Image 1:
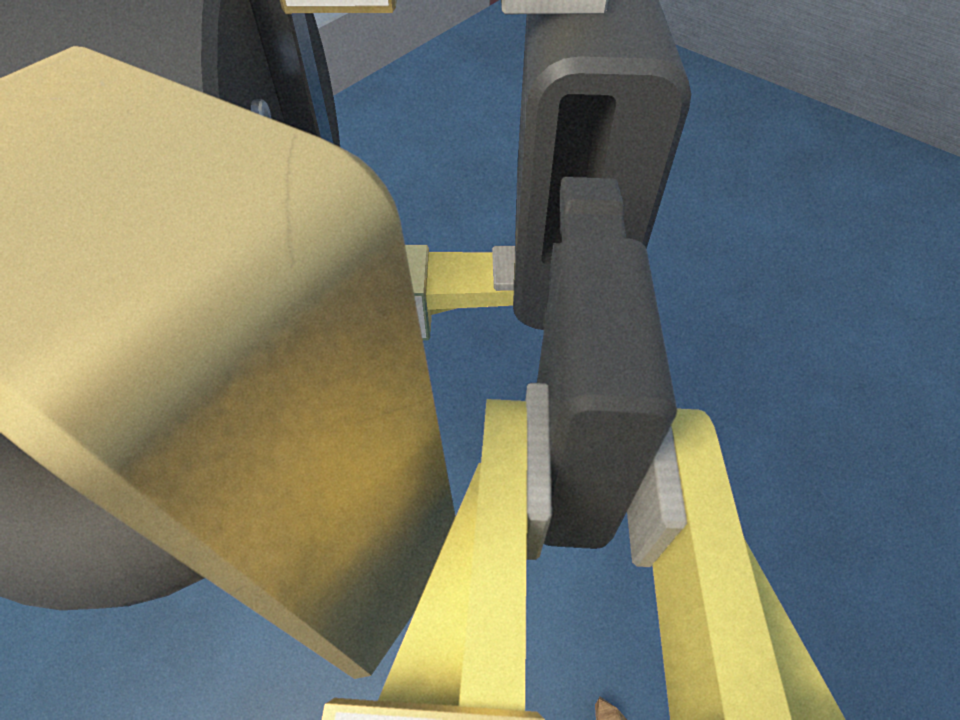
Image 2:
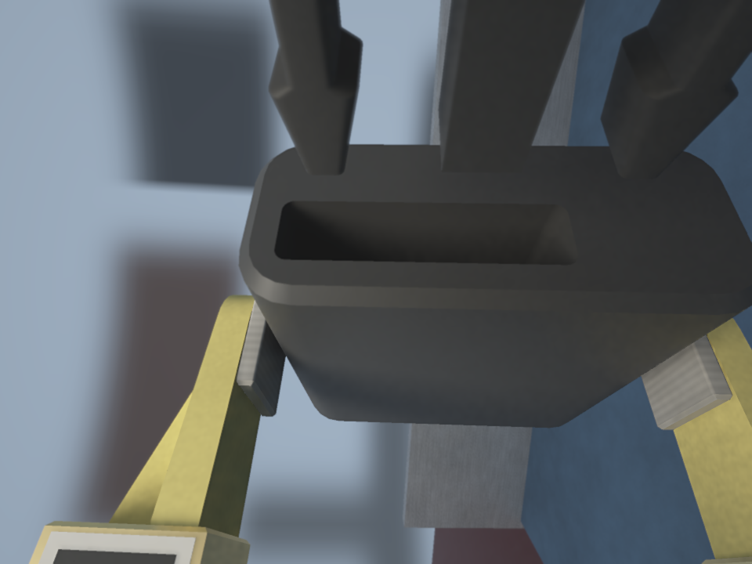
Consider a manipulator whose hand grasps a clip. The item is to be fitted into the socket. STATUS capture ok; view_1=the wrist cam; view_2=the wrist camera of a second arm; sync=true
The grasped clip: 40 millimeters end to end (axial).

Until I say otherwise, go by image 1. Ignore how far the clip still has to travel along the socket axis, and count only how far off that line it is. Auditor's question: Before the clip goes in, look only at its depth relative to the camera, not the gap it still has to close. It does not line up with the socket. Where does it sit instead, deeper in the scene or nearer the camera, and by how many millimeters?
Deeper in the scene, 4 mm
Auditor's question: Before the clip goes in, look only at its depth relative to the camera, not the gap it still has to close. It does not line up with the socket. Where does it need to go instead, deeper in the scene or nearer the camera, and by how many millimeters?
Nearer the camera, 4 mm
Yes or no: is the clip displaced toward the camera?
No
